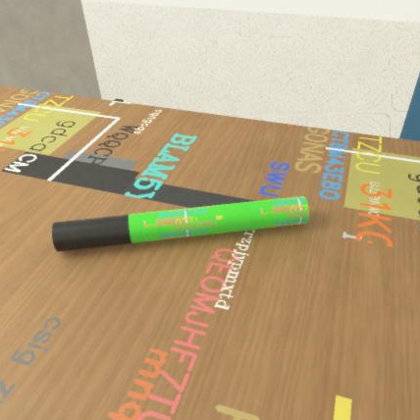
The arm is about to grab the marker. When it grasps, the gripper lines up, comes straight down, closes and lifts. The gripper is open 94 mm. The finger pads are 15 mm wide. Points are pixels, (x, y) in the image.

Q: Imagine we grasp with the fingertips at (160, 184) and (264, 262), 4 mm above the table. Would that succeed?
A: Yes
